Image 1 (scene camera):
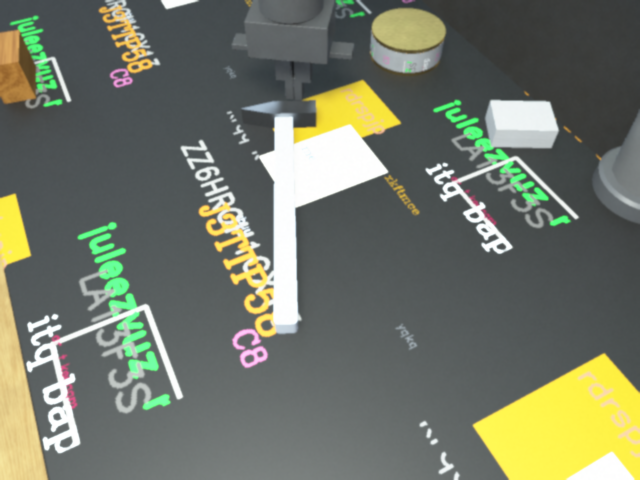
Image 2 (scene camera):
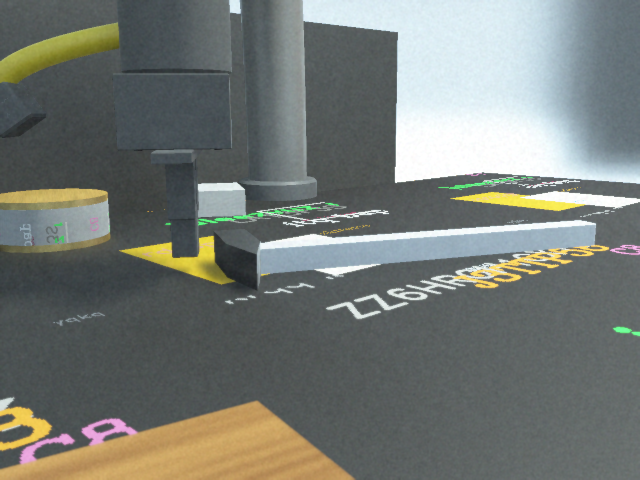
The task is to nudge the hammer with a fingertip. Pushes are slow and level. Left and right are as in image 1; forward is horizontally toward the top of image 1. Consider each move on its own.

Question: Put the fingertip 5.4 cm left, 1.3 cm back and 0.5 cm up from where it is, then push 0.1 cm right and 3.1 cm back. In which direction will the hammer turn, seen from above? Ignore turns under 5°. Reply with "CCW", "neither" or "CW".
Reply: CCW

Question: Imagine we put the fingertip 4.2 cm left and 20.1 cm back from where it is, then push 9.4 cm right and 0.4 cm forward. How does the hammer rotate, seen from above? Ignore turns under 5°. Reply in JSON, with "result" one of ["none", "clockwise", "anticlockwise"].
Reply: {"result": "anticlockwise"}

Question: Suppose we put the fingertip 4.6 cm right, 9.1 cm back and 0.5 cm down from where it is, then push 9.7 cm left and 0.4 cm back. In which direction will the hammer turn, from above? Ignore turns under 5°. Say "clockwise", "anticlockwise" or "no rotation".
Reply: clockwise
